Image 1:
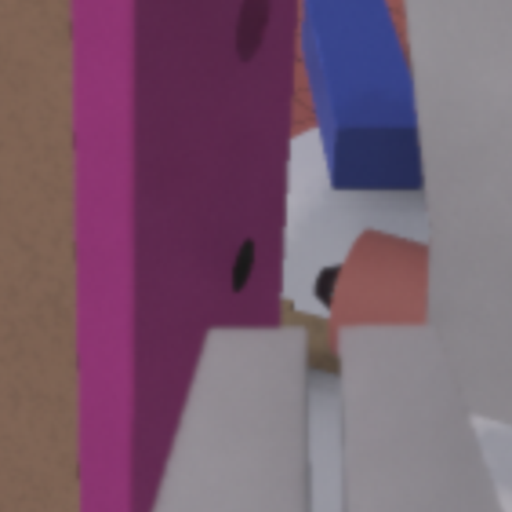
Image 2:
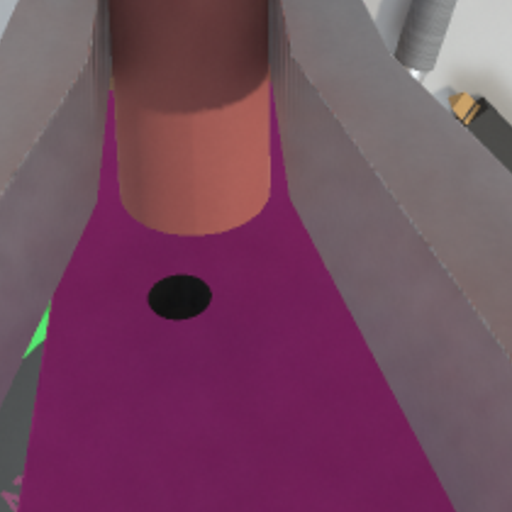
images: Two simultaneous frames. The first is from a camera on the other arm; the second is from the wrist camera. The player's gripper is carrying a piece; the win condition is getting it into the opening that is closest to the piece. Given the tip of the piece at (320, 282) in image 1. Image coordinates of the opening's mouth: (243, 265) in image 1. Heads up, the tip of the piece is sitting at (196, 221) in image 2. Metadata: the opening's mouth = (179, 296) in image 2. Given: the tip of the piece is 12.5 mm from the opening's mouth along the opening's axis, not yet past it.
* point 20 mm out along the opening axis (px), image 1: (377, 302)
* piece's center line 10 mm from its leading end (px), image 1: (388, 302)
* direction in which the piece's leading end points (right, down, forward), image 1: [-0.92, -0.24, 0.31]
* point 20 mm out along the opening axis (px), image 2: (170, 154)
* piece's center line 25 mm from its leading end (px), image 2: (189, 27)
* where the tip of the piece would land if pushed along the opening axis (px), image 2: (201, 310)
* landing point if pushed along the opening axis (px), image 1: (236, 259)

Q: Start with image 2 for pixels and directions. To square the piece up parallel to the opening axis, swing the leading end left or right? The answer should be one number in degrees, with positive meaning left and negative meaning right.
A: -1

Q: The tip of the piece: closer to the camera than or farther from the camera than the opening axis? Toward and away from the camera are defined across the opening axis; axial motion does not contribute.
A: closer

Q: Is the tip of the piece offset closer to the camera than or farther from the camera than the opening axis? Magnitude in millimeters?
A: closer, 3 mm

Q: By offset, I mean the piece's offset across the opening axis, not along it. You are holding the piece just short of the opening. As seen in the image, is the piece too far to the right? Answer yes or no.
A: Yes

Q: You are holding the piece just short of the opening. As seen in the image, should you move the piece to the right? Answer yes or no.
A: No
